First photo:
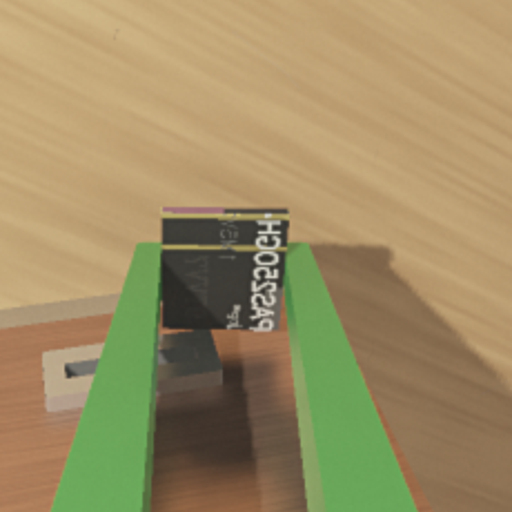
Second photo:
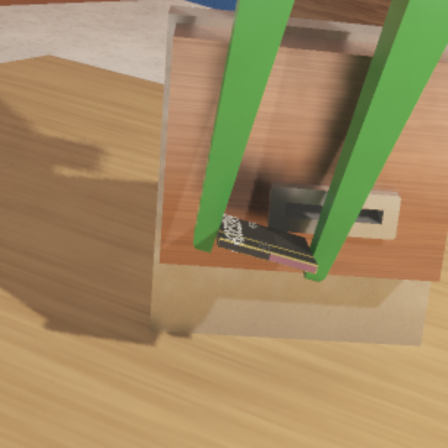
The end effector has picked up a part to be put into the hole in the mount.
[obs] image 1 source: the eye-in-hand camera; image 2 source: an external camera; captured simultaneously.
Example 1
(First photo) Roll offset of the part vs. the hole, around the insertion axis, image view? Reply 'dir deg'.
cw 12.2
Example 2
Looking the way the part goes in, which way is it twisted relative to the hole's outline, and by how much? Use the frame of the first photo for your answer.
Clockwise, 12.2°
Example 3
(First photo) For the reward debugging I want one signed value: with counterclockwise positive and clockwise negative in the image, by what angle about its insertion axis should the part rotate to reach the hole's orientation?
12.2°
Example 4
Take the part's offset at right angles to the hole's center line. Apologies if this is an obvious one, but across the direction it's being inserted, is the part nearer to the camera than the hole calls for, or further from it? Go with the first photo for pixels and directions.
further
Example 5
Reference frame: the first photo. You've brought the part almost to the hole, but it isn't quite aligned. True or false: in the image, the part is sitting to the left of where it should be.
False
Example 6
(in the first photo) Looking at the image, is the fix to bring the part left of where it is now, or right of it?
The fix is to bring it left.
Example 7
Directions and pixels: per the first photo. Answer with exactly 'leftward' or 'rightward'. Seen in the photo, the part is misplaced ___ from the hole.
rightward
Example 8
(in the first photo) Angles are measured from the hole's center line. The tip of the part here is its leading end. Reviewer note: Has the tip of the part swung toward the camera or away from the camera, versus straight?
The tip has swung 9.5° away from the camera.
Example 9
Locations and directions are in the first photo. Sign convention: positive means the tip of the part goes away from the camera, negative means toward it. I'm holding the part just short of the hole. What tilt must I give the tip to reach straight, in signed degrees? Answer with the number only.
-9.5
